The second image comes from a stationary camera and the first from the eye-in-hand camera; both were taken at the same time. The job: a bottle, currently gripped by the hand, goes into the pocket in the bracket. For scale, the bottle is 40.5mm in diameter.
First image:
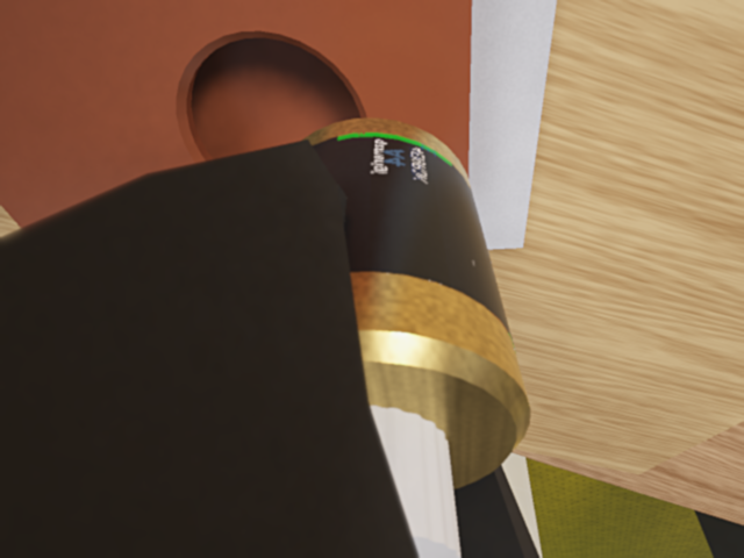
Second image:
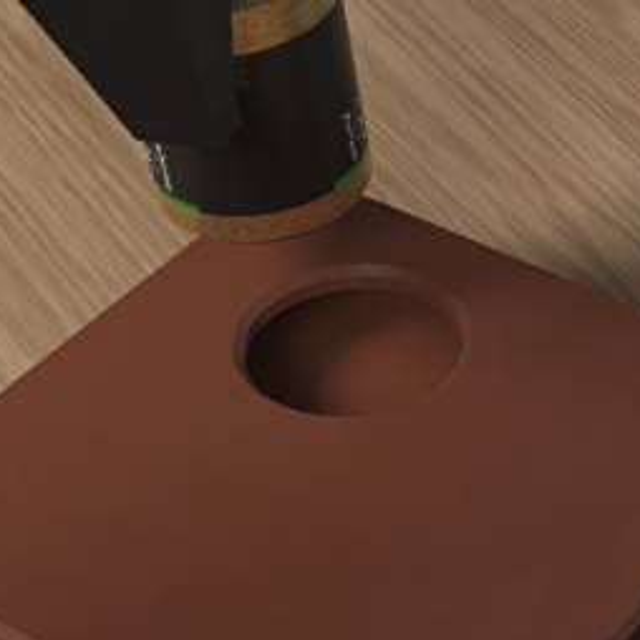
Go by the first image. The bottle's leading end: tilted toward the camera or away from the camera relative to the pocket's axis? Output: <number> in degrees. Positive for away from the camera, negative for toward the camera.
+2
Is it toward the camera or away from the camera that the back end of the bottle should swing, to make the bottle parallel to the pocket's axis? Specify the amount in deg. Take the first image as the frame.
2 deg away
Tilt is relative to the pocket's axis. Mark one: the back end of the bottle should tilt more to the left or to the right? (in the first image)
left
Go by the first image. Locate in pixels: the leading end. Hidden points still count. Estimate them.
(371, 209)
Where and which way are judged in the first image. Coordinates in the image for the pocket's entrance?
(274, 137)
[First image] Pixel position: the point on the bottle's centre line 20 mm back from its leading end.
(369, 277)
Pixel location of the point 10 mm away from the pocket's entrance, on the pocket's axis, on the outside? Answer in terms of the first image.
(263, 159)
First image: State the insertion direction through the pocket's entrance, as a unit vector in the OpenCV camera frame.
[0.08, -0.71, 0.70]
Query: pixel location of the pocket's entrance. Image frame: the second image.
(352, 337)
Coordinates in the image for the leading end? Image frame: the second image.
(267, 187)
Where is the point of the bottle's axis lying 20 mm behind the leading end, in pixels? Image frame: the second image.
(247, 94)
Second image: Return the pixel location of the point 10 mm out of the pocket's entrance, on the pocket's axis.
(346, 295)
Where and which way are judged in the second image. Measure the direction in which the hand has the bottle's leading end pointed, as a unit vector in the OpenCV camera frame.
[0.06, 0.70, 0.71]
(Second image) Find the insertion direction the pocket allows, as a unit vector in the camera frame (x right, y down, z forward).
[0.00, 0.68, 0.74]
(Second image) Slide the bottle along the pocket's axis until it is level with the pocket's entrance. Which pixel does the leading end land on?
(280, 274)
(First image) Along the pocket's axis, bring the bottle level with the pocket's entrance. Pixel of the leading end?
(378, 158)
